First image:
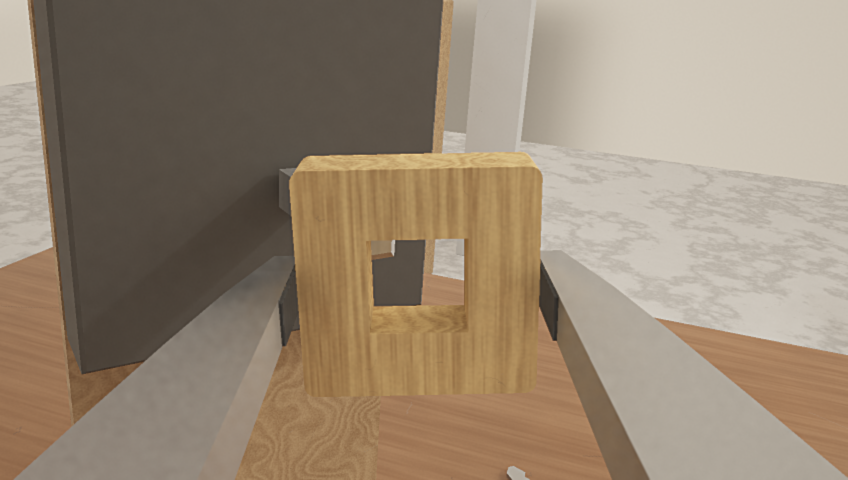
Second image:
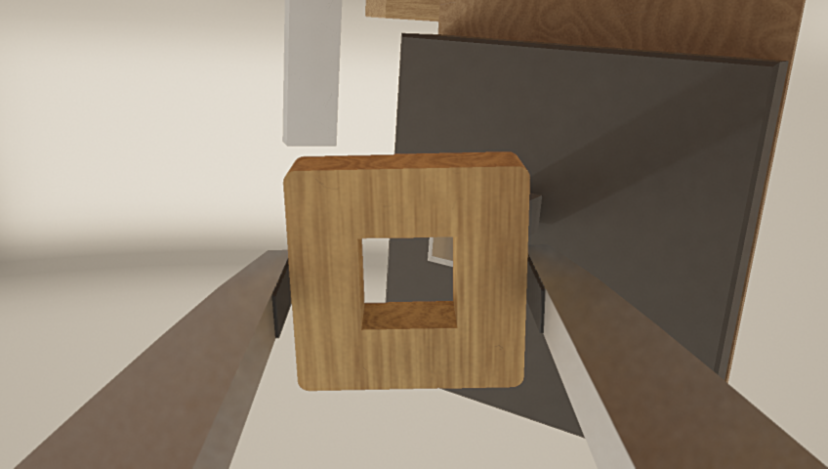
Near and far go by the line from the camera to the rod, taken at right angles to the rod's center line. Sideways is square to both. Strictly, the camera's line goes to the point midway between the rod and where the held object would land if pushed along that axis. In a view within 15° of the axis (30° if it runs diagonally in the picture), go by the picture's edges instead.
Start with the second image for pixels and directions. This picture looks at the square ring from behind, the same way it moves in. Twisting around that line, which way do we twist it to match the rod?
Clockwise.
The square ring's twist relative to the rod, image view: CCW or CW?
CCW
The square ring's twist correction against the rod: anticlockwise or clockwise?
The twist correction is clockwise.
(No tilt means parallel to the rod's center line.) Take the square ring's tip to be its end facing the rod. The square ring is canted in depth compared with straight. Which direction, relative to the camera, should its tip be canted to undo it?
Toward the camera
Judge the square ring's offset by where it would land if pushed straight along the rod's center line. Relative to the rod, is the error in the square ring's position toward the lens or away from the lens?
Away from the lens
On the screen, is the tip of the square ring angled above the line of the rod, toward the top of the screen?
Yes
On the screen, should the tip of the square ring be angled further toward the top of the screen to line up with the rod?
No
